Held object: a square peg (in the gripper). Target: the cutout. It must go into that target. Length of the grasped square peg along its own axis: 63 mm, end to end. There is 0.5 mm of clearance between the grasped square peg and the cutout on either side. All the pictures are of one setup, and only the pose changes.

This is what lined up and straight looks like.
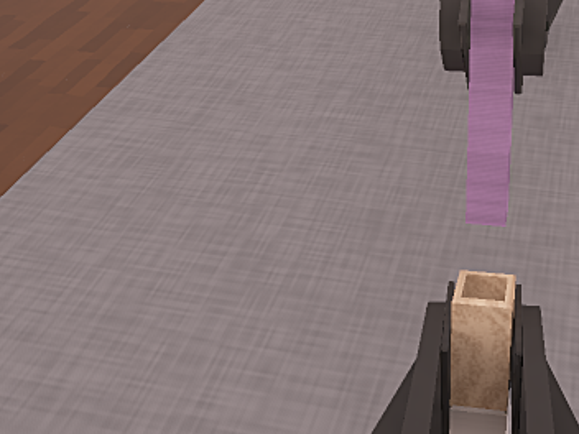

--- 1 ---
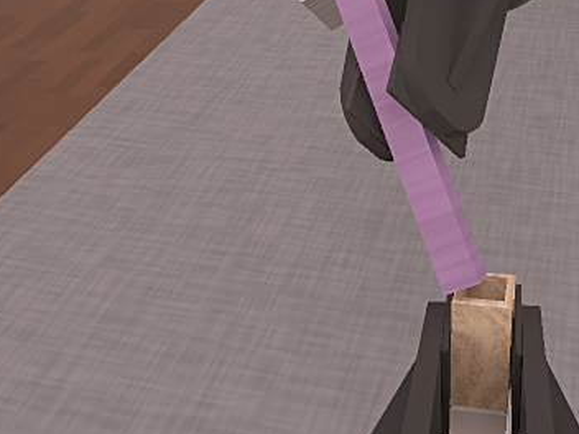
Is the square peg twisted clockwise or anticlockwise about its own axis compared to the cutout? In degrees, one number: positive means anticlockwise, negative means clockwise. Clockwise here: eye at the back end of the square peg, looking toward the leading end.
-1

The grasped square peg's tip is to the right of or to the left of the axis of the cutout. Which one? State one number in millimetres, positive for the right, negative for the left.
-3.7
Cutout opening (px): (484, 287)

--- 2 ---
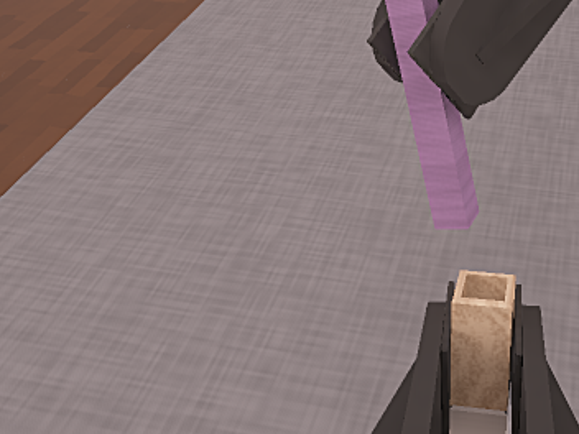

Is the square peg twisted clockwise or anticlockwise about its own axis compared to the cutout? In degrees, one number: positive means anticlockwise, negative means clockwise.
-11

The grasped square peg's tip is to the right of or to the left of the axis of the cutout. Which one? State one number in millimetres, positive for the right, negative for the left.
-5.8
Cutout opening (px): (484, 287)

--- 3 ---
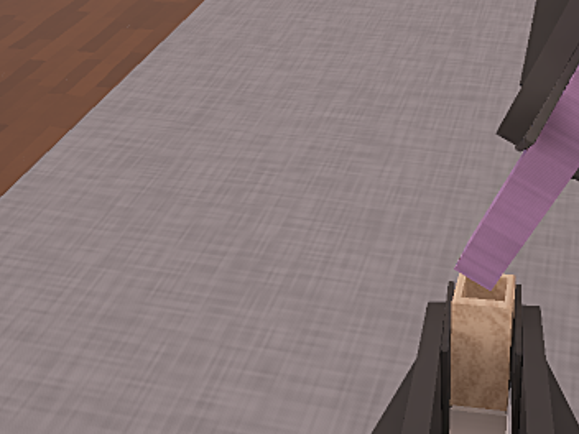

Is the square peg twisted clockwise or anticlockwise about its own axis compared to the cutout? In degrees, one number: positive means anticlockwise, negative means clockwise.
-11

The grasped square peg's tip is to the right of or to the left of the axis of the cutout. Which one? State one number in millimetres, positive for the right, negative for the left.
-1.1
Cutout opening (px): (484, 287)

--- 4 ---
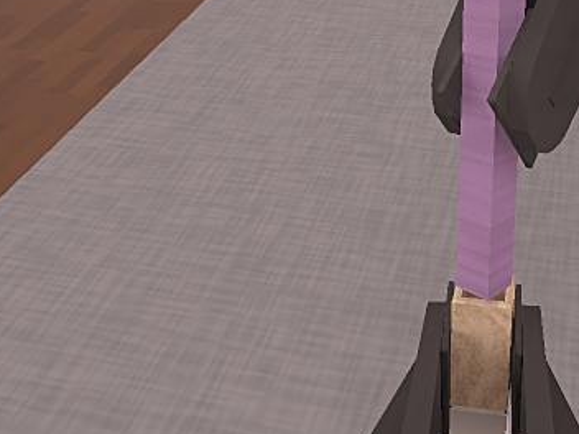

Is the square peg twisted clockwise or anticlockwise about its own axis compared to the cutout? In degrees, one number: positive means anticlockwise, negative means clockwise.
-32

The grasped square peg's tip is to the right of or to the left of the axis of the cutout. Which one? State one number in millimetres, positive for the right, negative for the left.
-0.2
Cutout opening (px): (484, 287)

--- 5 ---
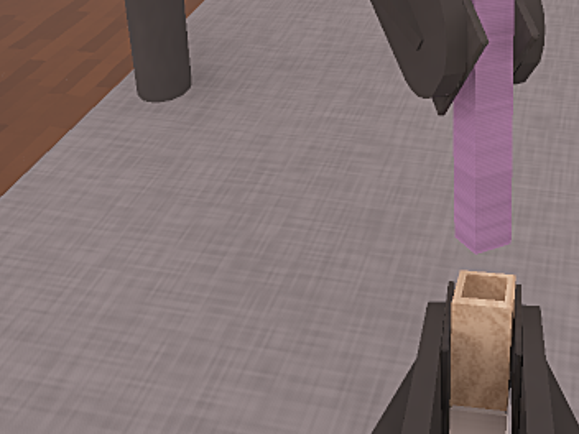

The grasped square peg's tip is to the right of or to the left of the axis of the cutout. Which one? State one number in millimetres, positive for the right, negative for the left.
-0.7
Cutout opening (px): (484, 287)

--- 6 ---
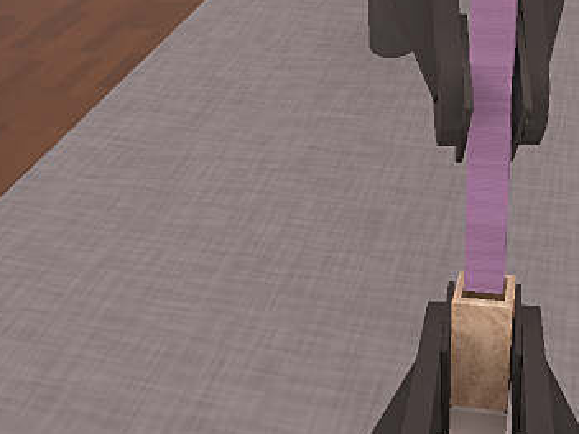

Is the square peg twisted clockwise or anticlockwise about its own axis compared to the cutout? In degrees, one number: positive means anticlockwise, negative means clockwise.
0

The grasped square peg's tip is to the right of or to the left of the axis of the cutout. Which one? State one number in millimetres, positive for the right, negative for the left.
0.0
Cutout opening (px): (484, 287)
